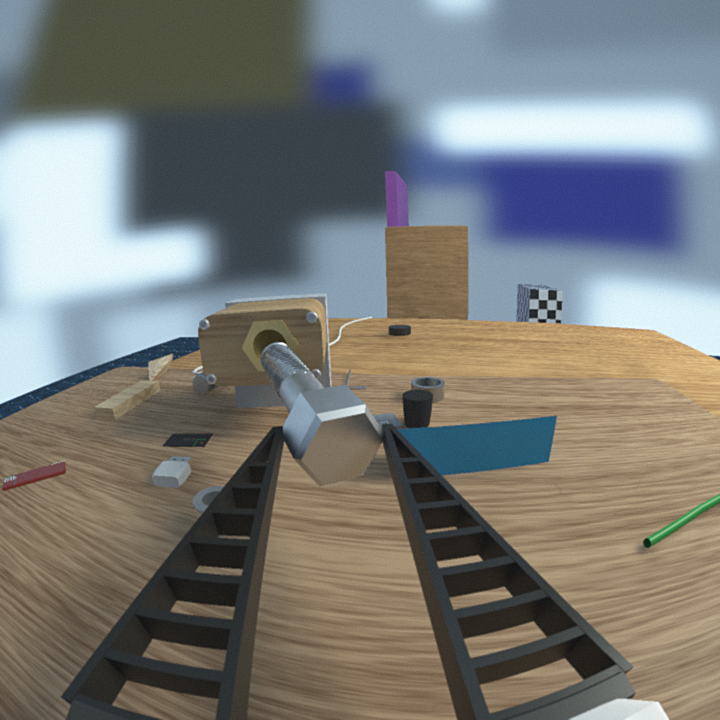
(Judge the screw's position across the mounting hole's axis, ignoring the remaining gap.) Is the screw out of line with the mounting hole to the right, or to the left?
right
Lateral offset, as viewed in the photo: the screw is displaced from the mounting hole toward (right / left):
Right
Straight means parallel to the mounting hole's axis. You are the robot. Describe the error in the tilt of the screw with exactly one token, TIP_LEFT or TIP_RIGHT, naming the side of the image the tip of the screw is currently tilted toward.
TIP_LEFT
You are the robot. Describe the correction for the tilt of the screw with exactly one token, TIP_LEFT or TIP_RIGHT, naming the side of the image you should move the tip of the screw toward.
TIP_RIGHT
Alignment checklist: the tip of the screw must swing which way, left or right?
right
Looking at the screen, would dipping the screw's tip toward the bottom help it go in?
Yes
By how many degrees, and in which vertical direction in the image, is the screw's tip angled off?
5.7° up
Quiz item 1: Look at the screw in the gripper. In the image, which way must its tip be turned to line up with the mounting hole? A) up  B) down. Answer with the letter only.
B
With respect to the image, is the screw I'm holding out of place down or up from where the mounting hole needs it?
down
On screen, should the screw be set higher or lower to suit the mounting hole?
higher
